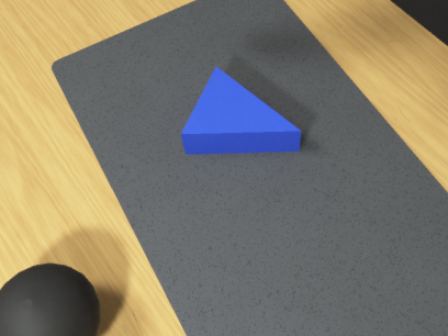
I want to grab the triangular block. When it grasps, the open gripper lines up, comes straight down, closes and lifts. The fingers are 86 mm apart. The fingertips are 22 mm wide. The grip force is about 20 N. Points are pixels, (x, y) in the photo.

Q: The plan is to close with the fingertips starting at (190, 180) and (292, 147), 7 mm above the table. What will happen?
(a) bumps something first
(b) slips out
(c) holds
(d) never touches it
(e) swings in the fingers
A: a
